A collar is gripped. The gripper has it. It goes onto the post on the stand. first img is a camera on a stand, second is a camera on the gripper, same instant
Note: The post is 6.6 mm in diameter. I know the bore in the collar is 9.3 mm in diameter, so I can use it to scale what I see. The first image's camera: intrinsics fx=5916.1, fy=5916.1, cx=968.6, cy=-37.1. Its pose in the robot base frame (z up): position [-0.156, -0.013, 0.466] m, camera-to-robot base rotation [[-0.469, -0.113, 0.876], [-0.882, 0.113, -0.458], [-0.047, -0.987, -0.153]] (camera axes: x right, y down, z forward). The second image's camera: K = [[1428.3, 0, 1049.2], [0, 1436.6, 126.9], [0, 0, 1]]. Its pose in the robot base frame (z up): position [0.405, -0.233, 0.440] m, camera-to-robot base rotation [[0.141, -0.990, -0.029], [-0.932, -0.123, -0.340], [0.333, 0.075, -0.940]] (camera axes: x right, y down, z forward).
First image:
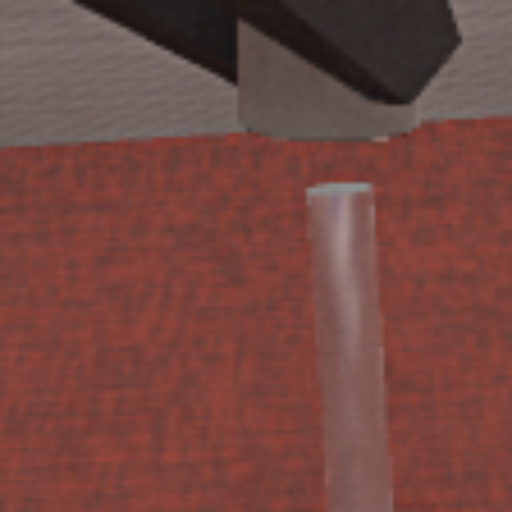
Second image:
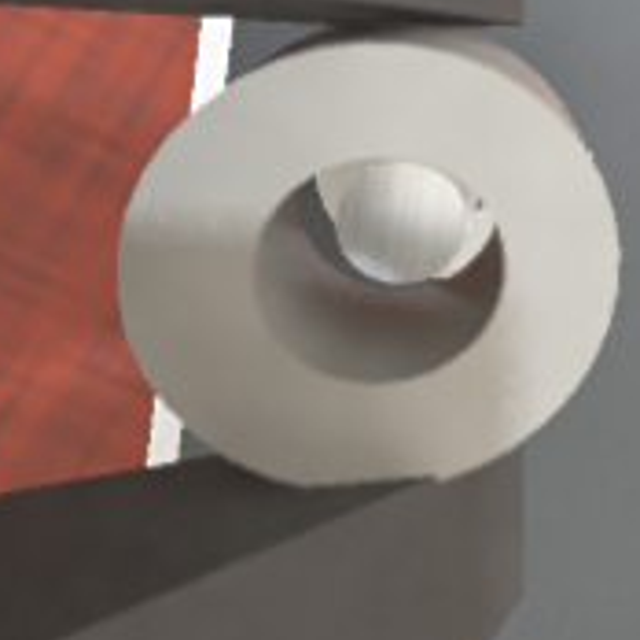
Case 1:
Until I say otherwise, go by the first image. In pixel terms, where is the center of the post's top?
(339, 188)
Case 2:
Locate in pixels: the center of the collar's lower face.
(329, 124)
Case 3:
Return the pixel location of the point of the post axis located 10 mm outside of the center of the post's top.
(333, 91)
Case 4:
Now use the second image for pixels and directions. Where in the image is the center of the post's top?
(402, 223)
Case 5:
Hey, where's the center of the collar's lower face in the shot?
(401, 199)
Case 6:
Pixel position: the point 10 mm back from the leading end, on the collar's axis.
(390, 239)
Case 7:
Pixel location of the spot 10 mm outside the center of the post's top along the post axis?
(383, 251)
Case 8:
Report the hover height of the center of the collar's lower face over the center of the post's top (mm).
6.3
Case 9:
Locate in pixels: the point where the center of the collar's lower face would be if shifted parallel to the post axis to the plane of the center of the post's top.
(411, 185)
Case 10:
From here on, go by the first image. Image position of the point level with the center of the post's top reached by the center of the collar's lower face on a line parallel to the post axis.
(333, 185)
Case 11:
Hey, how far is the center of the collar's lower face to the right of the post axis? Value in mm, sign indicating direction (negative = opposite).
-0.6
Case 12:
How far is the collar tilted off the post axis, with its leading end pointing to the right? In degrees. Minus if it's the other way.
-4
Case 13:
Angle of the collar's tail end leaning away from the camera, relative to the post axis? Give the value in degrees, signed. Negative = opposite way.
-2
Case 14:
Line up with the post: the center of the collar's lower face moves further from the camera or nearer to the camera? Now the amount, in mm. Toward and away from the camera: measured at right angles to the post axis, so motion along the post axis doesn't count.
2.1 mm nearer
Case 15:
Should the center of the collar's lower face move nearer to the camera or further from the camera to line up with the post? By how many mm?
2.1 mm nearer
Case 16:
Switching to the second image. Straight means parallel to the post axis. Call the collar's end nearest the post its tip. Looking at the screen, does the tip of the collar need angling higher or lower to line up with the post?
Lower
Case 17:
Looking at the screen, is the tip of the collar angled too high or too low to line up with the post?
Too high
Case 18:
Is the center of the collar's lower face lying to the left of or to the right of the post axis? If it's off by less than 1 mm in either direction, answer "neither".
neither
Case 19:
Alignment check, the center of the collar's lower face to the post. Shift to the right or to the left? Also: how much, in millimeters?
0.5 mm left
